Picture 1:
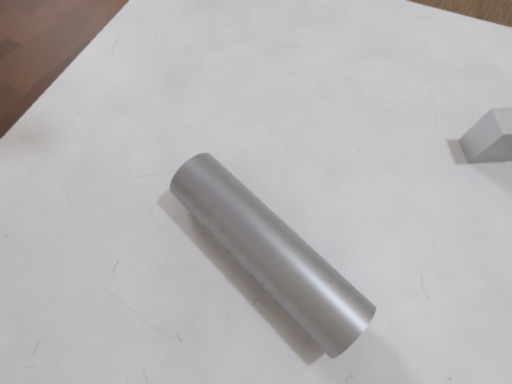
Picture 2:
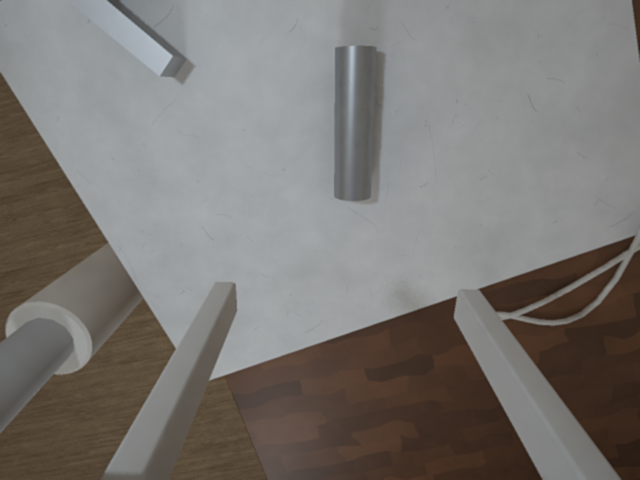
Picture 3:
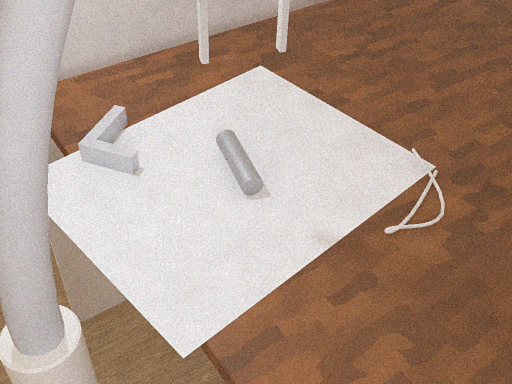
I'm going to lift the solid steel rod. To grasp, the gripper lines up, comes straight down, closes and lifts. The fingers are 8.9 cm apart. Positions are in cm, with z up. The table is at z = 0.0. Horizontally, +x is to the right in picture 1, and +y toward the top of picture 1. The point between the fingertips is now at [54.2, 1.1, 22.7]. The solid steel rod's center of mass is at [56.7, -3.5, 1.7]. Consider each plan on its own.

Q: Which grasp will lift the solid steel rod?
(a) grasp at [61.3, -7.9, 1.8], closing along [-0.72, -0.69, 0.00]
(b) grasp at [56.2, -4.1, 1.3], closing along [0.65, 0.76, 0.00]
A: (b)
